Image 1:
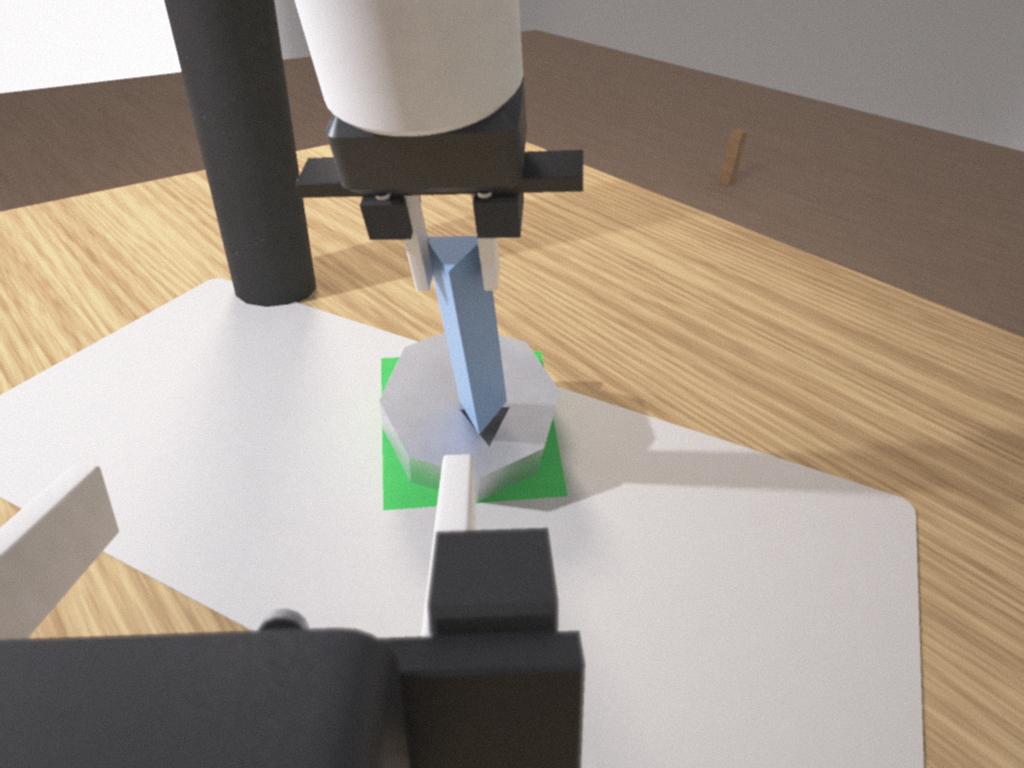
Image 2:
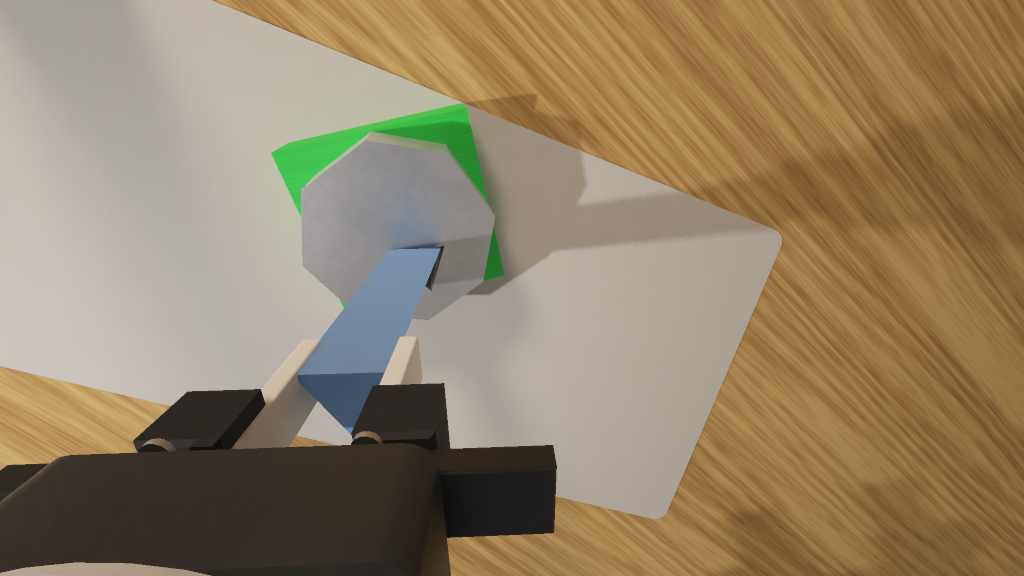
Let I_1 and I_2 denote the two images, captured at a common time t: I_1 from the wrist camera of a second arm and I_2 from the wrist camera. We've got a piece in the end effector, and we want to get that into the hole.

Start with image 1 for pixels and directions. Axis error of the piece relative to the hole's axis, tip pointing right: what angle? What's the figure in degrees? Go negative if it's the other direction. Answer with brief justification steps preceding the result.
Tip at [481, 411]
50 mm back along its center line: [469, 343]
If it were straight, that would be at [488, 352]
The difference has a component of 19.2 px left
At about 2.28 px/mm, that's 19.2 / 2.28 = 8.4 mm
Its tail end leans asin(8.4 / 50) = 10° that way, so its tip points right
So: 10
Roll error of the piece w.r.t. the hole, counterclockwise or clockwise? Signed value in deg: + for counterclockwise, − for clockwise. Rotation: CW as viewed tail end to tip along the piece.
-11
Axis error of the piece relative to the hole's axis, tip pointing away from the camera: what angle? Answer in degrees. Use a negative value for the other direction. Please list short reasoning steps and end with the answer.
If it were straight, the piece would be seen about 32° from end-on
It's seen about 38° from end-on
Its tail end leans 38 - 32 = 6° away from the camera, so its tip points toward the camera
So: -6
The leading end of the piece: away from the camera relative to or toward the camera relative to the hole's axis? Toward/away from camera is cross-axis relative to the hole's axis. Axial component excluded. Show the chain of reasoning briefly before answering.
Image 1: tip at [481, 411], hole at [486, 420]
Image 2: tip at [416, 262], hole at [423, 265]
Let g be the gap along the axis, d the offset away from image 1's camera, and s the offset to the right in image 1
s ≈ -2.7 mm
In image 1 it looks 4.2 mm out along the axis: 0.51 g + 0.86 d + 0.01 s = 4.2
In image 2 it looks -1.6 mm out along the axis: 0.41 g - 0.91 d - 0.05 s = -1.6
Solving: g = 2.9 mm, d = 3.2 mm
So: Away
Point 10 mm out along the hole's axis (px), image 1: [487, 410]
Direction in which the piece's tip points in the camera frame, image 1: [0.07, 0.64, 0.77]
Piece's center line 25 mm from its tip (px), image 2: [406, 281]
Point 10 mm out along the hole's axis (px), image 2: [423, 274]
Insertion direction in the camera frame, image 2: [-0.21, -0.46, 0.86]
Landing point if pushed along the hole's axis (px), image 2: [416, 260]
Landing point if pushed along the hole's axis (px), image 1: [481, 414]
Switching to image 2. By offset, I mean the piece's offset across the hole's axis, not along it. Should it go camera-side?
No.
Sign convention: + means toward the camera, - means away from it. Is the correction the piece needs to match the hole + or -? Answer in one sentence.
The correction is -.
